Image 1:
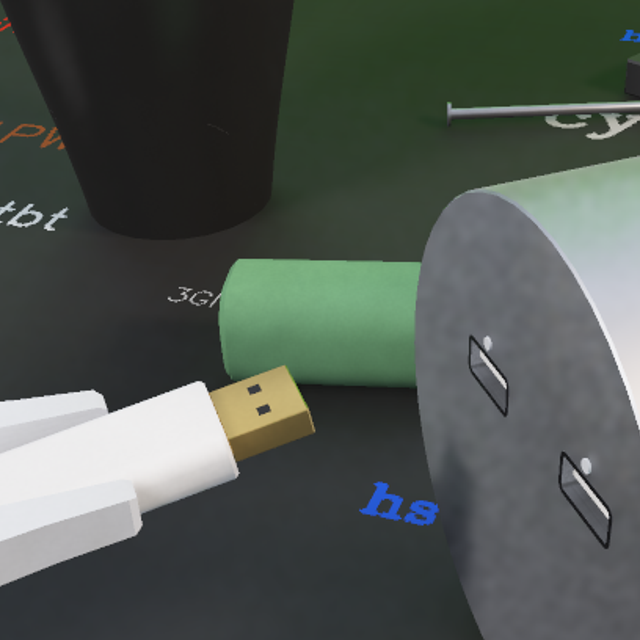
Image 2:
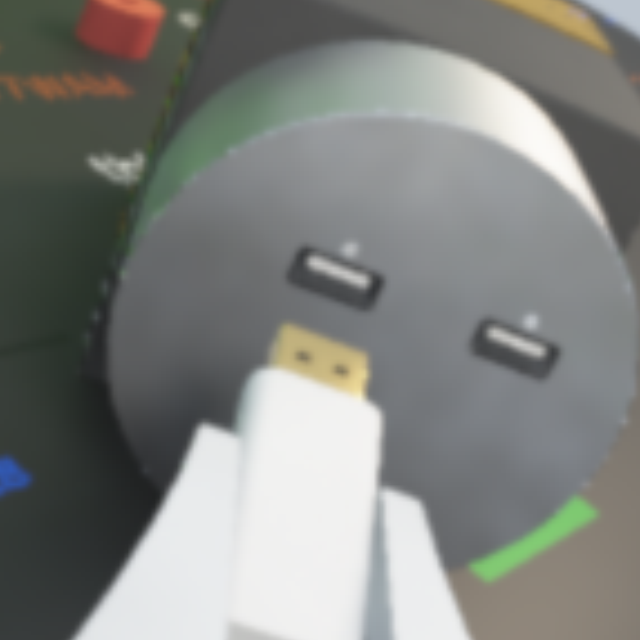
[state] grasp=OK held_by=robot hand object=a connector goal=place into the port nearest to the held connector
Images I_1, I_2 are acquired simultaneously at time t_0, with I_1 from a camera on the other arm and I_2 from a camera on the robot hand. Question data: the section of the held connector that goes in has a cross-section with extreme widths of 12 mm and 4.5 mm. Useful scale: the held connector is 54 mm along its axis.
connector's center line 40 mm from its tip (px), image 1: (32, 497)
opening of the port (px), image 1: (488, 375)
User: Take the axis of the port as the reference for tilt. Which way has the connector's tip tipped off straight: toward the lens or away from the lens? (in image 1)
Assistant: Toward the lens, by 7°.
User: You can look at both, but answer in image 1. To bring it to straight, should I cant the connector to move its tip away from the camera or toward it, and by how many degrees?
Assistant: Tip away from the camera, 7°
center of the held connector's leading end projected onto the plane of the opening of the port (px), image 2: (319, 264)
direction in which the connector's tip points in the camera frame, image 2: [0.07, -0.72, 0.70]
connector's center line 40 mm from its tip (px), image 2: (289, 567)
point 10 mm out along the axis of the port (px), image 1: (423, 390)
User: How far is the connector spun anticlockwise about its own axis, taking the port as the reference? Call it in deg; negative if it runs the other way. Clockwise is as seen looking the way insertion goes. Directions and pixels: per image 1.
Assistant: 0
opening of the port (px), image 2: (335, 278)
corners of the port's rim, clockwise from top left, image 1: (471, 338), (506, 383), (505, 413), (470, 367)
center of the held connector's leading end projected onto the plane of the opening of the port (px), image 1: (479, 356)
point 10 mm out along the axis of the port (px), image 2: (336, 308)
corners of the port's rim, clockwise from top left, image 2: (303, 249), (381, 279), (367, 307), (290, 278)
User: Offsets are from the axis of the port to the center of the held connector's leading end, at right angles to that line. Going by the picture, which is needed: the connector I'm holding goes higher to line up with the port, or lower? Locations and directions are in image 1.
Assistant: lower
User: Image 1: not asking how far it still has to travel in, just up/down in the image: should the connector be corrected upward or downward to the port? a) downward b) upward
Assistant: a
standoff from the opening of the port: 27 mm
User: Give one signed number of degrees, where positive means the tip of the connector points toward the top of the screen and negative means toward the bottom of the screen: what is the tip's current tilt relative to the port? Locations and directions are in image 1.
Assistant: 7
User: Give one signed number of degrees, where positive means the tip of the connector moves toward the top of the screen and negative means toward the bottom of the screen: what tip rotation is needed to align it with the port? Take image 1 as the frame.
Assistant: -7
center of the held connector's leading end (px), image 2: (319, 350)
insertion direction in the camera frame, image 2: [-0.02, -0.61, 0.79]
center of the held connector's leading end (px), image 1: (300, 397)
